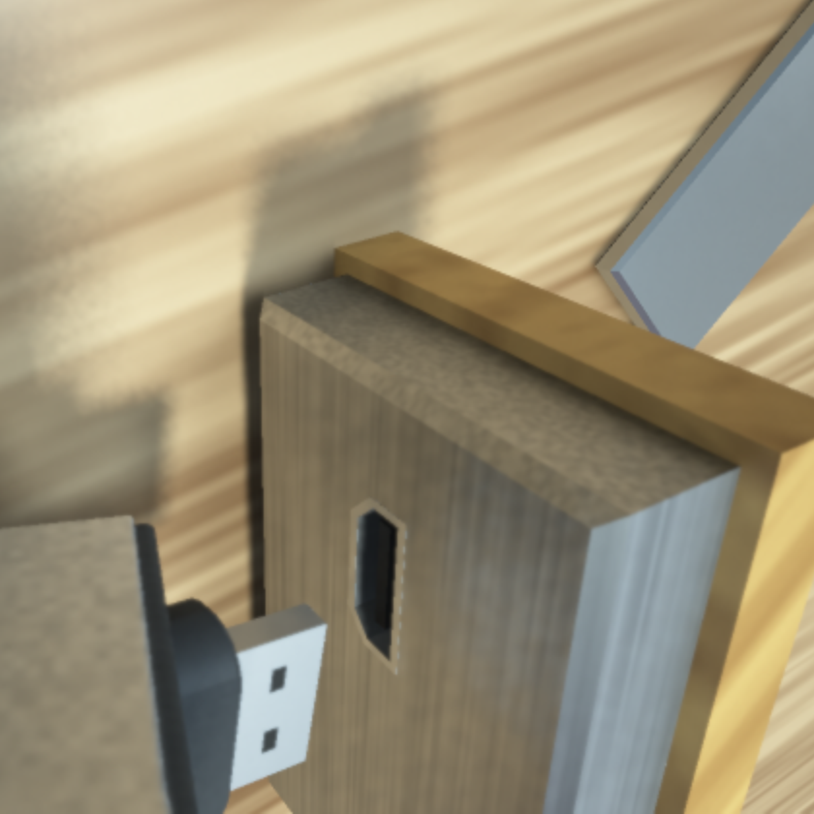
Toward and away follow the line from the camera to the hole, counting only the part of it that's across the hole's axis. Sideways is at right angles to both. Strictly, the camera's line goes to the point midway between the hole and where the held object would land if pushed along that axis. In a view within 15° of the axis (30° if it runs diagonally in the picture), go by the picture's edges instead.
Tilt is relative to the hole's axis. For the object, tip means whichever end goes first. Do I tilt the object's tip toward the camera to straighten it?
Yes.
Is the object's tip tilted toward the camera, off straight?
No.
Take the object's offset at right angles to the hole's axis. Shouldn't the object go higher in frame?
Yes
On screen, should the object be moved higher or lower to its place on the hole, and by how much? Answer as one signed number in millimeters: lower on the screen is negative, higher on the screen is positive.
+4.6 mm
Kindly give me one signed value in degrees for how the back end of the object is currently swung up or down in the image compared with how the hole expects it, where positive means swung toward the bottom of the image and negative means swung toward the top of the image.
-3.9°
